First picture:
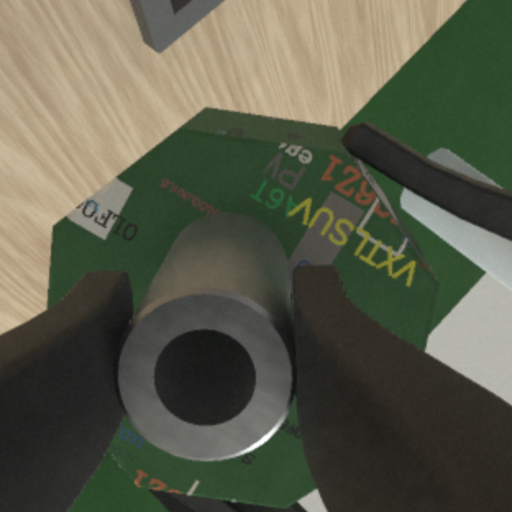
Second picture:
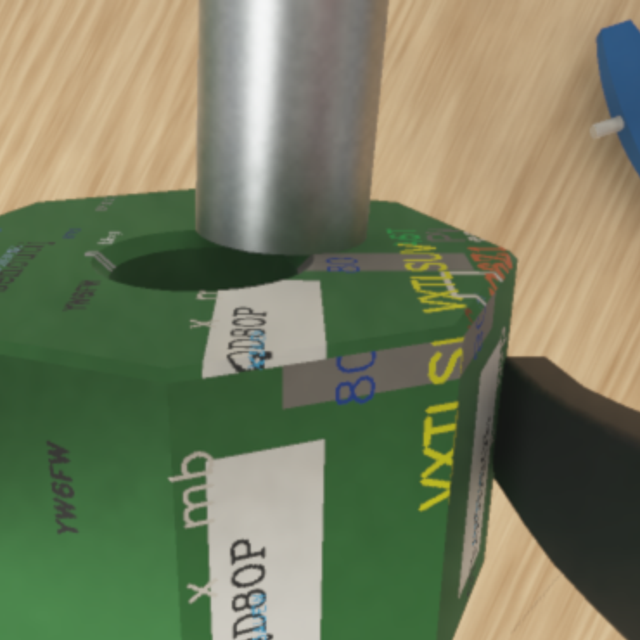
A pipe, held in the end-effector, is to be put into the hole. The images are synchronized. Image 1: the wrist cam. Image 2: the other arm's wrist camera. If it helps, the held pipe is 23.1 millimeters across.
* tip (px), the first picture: (227, 272)
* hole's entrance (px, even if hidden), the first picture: (250, 339)
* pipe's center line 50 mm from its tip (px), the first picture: (210, 353)
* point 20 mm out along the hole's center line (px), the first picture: (243, 377)
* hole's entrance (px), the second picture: (203, 257)
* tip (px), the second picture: (281, 229)
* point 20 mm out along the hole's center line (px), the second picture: (197, 88)
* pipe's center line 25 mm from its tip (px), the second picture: (292, 29)
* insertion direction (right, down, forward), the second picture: [0.00, 0.90, 0.43]
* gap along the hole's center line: 0.001 m
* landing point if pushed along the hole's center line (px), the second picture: (281, 235)
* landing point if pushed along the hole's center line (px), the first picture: (227, 271)
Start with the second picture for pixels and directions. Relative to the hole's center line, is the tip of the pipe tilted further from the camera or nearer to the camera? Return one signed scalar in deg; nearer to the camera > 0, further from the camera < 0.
-1
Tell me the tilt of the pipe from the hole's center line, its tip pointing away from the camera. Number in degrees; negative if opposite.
+1
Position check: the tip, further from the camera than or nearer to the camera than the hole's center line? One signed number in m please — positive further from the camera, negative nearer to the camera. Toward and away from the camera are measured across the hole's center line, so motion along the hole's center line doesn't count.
+0.010
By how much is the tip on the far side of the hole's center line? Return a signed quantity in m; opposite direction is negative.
+0.010
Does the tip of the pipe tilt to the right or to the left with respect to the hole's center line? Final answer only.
left
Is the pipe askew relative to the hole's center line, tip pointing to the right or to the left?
left
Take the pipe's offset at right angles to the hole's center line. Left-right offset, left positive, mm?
-10 mm
